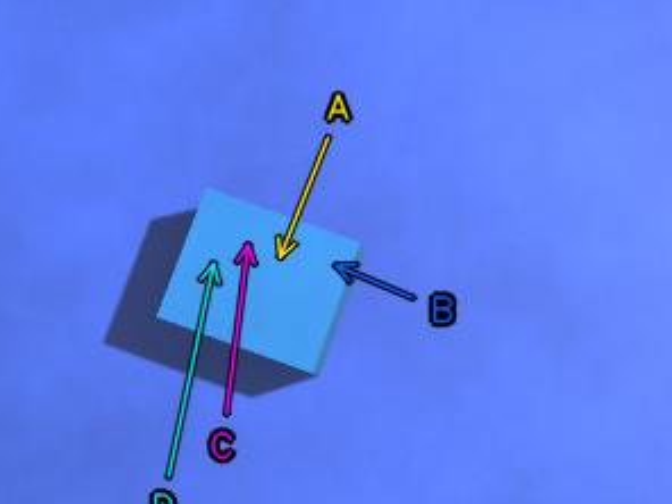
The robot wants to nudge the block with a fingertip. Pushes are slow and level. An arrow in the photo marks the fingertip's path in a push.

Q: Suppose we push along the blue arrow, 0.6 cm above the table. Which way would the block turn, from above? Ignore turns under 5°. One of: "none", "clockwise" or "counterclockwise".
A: counterclockwise
